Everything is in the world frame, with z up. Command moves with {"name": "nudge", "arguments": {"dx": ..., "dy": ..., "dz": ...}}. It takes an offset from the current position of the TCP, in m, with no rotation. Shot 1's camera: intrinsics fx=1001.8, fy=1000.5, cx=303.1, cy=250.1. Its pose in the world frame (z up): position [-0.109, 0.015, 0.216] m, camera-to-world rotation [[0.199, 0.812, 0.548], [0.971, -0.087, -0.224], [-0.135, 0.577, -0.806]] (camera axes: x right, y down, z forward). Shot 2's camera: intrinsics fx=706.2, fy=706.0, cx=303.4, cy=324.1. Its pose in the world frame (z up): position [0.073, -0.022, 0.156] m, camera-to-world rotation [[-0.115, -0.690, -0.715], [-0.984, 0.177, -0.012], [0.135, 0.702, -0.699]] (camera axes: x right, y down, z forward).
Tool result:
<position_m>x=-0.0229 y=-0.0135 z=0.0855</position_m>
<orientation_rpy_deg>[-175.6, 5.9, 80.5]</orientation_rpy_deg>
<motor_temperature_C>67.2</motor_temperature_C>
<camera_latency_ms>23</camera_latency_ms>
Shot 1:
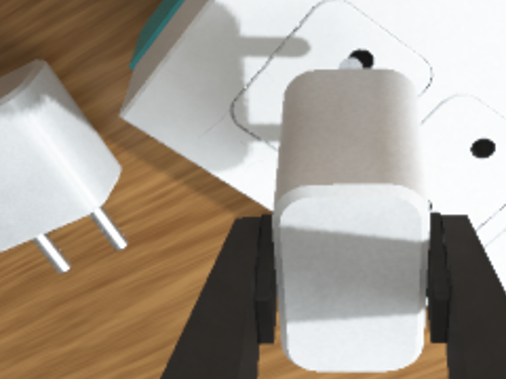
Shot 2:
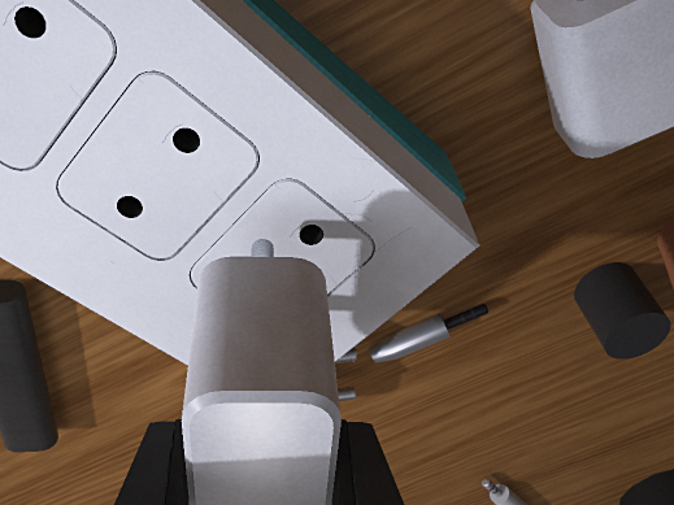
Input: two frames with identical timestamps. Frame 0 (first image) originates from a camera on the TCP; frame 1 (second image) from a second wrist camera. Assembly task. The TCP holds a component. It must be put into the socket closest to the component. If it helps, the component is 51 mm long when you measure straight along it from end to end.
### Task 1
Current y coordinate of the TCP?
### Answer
-0.0135 m

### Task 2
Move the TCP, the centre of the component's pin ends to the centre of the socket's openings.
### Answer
{"name": "nudge", "arguments": {"dx": -0.0008, "dy": -0.0047, "dz": -0.0066}}
